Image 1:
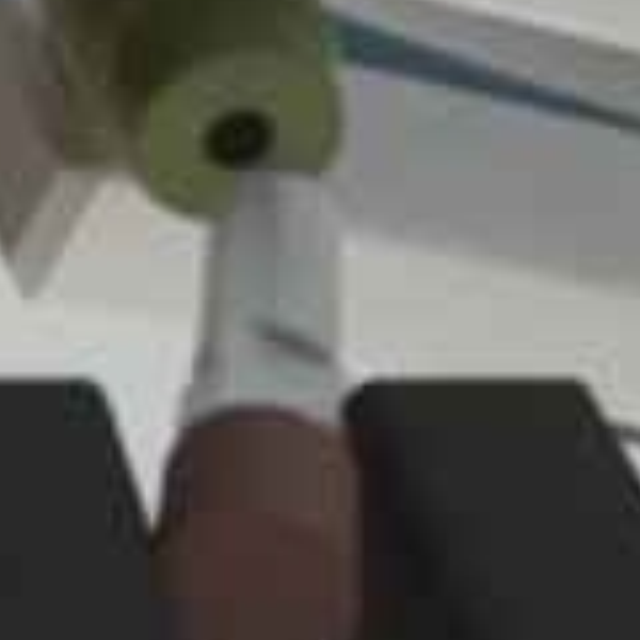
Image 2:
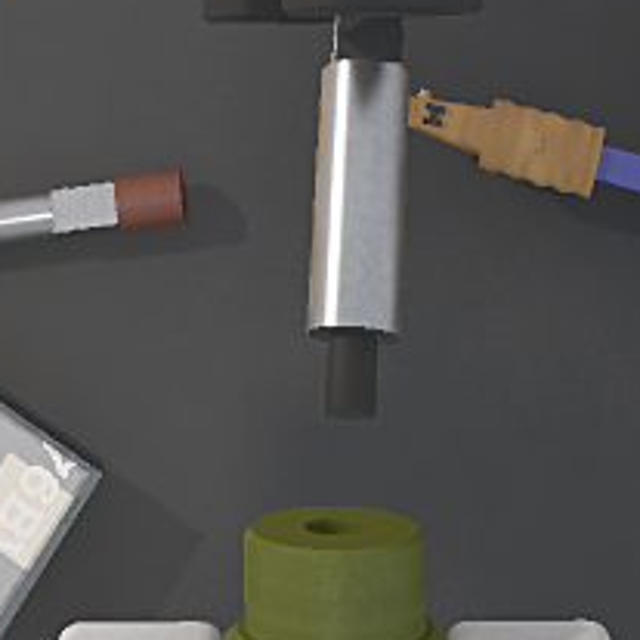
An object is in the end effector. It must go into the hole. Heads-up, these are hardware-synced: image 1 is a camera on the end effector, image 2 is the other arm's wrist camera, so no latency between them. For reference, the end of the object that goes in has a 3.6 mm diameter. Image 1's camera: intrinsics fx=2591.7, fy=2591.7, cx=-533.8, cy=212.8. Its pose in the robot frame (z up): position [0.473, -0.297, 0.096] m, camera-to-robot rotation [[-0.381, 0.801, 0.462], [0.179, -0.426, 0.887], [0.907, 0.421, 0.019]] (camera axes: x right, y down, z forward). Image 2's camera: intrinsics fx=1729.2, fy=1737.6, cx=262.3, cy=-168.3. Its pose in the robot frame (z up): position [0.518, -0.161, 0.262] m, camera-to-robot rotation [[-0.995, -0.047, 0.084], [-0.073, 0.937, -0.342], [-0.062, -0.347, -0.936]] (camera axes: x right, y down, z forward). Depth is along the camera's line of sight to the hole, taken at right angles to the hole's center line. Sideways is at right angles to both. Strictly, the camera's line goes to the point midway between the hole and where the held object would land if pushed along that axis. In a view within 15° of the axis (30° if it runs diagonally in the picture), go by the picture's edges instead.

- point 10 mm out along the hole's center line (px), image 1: [285, 240]
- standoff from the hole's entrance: 7.2 mm
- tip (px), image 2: [349, 415]
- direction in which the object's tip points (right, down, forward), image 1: [0.30, -0.37, 0.88]
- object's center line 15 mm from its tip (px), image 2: [360, 198]
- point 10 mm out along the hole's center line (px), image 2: [332, 373]
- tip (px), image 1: [276, 192]
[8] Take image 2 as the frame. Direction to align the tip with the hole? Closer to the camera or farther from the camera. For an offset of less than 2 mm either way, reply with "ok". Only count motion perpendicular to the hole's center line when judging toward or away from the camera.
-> ok
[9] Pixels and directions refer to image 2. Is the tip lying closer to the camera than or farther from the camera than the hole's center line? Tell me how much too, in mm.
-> 0.4 mm farther
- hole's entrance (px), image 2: [334, 526]
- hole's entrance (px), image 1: [239, 140]
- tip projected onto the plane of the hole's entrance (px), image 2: [351, 525]
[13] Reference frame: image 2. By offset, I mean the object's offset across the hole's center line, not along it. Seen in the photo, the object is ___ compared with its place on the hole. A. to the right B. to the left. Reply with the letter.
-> A
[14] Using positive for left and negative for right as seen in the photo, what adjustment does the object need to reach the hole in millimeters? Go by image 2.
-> +1.1 mm
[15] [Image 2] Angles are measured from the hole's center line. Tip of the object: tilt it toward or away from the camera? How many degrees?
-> Away, 20°
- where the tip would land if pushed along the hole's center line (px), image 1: [242, 121]
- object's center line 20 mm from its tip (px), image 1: [266, 348]
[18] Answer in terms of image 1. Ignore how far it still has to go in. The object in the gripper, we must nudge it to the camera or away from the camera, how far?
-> Away from the camera, 1.0 mm.
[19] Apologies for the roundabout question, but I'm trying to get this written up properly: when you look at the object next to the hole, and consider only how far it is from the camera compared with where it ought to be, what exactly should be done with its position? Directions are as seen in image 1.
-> Move it farther from the camera
